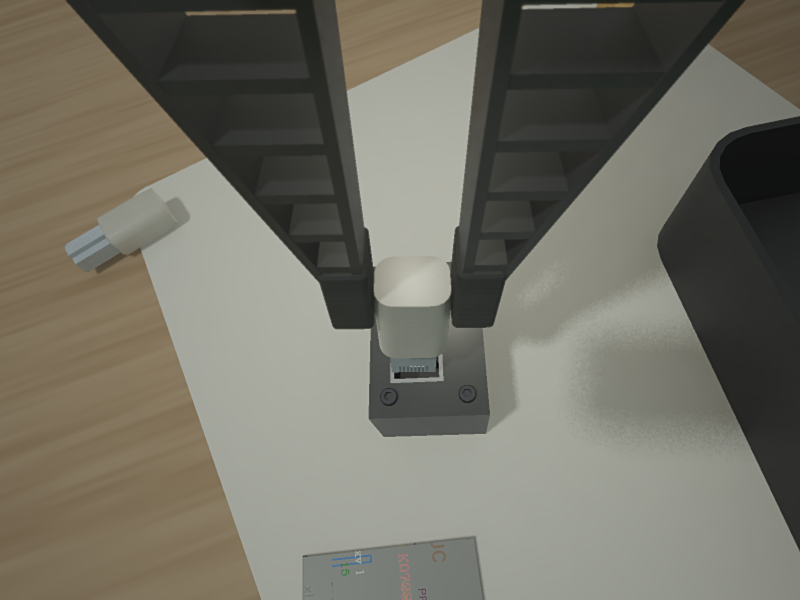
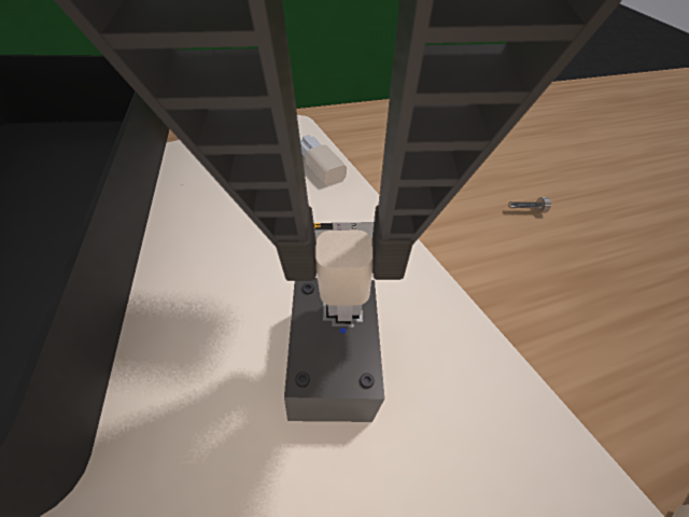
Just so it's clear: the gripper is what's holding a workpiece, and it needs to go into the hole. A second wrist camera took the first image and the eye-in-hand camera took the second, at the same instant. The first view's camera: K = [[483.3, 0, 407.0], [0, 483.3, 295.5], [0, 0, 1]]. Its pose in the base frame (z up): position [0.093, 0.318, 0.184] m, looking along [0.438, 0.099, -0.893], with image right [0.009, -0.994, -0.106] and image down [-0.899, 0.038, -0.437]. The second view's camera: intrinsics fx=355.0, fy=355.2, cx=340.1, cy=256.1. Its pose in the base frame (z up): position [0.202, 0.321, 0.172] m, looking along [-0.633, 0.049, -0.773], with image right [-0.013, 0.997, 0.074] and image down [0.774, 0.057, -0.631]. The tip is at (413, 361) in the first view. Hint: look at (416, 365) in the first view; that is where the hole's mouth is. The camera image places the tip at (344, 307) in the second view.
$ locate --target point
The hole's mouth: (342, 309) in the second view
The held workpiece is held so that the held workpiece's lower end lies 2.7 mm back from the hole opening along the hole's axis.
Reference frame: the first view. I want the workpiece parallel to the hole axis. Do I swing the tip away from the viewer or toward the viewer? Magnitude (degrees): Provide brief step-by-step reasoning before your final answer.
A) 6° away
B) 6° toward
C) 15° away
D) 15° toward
If it were straight, the workpiece would be seen about 19° from end-on
It's seen about 25° from end-on
Its back end leans 25 - 19 = 6° away from the viewer, so its tip points toward the viewer
Final answer: A
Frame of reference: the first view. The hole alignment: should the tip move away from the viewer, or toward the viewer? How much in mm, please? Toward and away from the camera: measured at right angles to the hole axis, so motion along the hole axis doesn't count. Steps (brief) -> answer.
The first view: tip at (413, 361), hole at (416, 365)
The second view: tip at (344, 307), hole at (342, 309)
Let g be the gap along the axis, d the offset away from the first view's camera, and s the offset to the right in the first view
s ≈ -0.5 mm
In the first view it looks 1.3 mm out along the axis: 0.32 g + 0.95 d + 0.01 s = 1.3
In the second view it looks 1.1 mm out along the axis: 0.52 g - 0.79 d - 0.33 s = 1.1
Solving: g = 2.6 mm, d = 0.5 mm
Final answer: 0.5 mm toward
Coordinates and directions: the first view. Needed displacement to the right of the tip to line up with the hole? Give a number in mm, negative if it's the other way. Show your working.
Tip at (413, 361), hole at (416, 365)
Gap along the axis ≈ 2.7 mm
Pushed straight in, it lands at (414, 364)
Its miss has a component of 1.7 px to the left
Scale that way ≈ 3.64 px/mm
Offset = 1.7 / 3.64 = 0.5 mm
Final answer: 0.5
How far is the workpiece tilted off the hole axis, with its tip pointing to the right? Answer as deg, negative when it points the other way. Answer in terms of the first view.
-7
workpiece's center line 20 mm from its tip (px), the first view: (412, 324)
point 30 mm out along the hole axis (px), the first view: (404, 323)
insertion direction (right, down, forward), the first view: [0.11, 0.44, 0.89]
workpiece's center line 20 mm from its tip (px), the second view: (344, 280)
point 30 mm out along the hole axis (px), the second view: (350, 259)
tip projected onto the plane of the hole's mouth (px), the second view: (344, 310)
